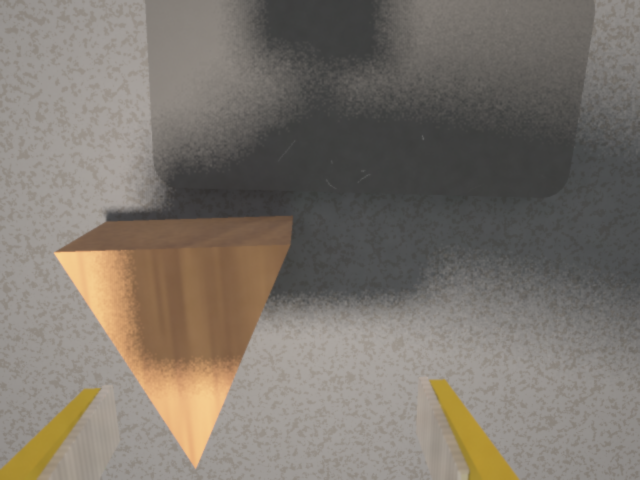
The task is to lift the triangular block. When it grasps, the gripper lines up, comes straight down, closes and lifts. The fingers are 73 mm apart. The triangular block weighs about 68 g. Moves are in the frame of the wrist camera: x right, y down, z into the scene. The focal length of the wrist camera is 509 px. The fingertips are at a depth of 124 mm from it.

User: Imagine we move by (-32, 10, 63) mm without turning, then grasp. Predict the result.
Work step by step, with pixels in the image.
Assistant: Open fingertips: (98, 382) and (297, 377)
Their height above the table: 21 mm
Way in: clear.
The fingers overlap it by 20 mm from their tips.
Width at the pads: 26 mm
Once gripped, the pads press on it about 25° from head-on.
Weight: about 68 g
Center of mass: (194, 303), 30 mm horizontally from the middle of where it's gripped
The pads can hold that.
Answer: It's held firmly, and lifts cleanly.
